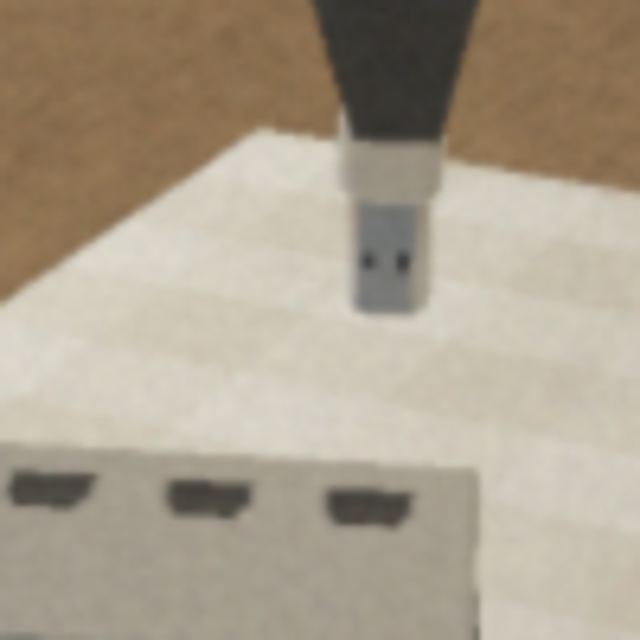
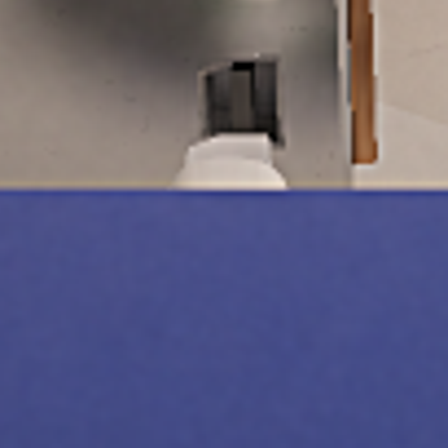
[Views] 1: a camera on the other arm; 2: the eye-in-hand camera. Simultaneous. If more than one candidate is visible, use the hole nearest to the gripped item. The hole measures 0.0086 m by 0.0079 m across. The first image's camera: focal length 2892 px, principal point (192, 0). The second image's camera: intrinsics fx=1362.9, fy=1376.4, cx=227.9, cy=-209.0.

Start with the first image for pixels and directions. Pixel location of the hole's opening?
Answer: (367, 508)
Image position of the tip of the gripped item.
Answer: (387, 305)
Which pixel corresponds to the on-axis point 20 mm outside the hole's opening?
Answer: (372, 326)
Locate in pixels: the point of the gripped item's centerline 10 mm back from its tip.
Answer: (389, 208)
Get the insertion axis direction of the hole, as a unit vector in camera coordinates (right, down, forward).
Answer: [0.00, 0.96, 0.29]
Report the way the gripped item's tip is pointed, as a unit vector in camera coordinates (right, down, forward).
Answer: [0.00, 0.97, 0.22]
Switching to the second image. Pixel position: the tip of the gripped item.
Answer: (228, 178)
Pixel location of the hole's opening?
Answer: (240, 103)
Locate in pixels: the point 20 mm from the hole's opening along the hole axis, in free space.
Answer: (229, 154)
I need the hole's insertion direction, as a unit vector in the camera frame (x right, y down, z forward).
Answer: [0.06, -0.01, 1.00]
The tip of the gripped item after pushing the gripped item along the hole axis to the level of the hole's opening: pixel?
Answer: (241, 117)
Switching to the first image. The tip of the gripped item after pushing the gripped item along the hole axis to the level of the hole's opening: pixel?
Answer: (382, 508)
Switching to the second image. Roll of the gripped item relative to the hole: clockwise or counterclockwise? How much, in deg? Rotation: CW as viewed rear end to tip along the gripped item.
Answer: 2° clockwise
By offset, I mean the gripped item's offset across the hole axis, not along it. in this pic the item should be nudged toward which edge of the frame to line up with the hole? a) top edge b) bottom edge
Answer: a
